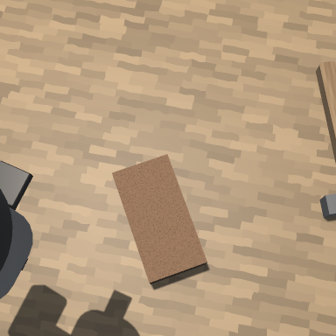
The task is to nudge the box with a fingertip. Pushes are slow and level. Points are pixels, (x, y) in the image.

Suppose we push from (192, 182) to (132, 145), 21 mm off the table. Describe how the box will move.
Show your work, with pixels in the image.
In the image, it goes mostly left.
The center of mass is at (159, 219).
The push's line passes above the center of mass.
Pushing left, above the center of mass, turns it counterclockwise.
Answer: It slides, and turns counterclockwise by about 15° (seen from above).
